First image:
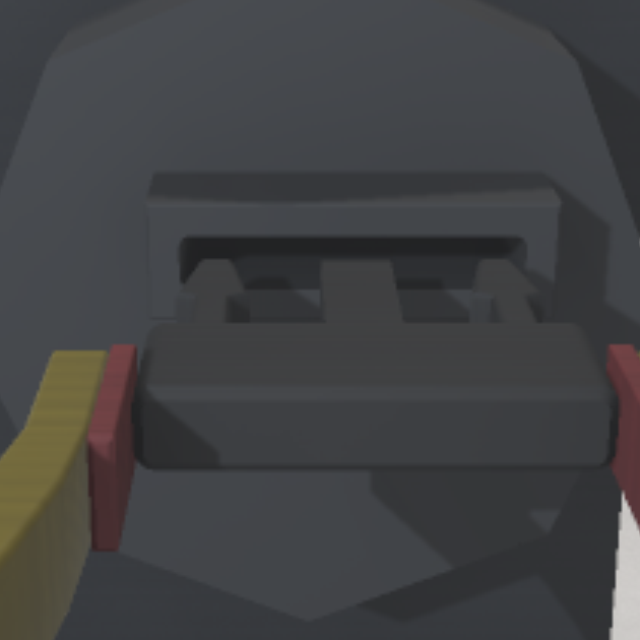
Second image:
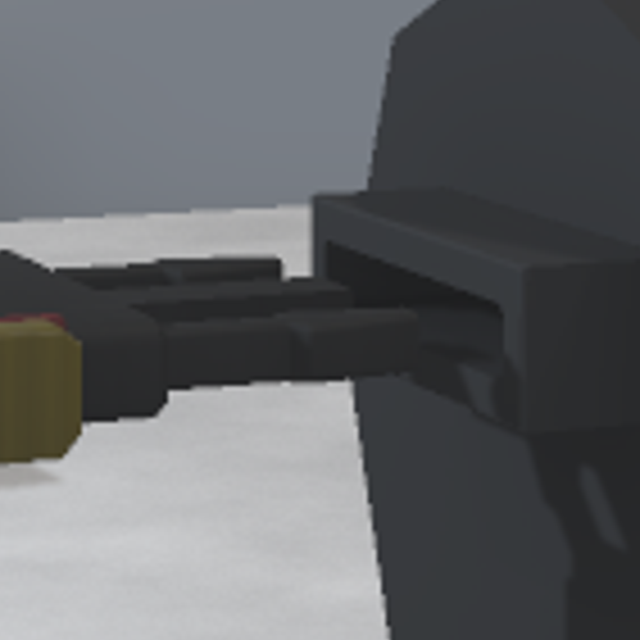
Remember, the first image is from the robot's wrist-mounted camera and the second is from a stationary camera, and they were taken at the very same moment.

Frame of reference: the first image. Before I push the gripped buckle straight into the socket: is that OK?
Yes. It's lined up and straight, so guide it straight in.

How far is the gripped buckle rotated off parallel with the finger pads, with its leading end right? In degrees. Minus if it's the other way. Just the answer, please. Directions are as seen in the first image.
0
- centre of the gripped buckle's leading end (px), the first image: (355, 281)
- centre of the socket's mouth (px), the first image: (352, 262)
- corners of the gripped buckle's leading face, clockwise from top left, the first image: (198, 259), (512, 259), (510, 303), (199, 303)
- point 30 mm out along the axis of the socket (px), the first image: (366, 361)
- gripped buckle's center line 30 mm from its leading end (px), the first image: (369, 387)
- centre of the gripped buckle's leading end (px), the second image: (339, 310)
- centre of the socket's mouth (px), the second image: (408, 306)
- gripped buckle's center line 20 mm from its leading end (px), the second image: (120, 326)
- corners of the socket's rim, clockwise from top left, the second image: (323, 238), (503, 304), (503, 381), (323, 307)
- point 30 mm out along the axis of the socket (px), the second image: (80, 328)
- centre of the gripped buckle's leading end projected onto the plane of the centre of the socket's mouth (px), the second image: (408, 306)
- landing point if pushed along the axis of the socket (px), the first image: (352, 262)
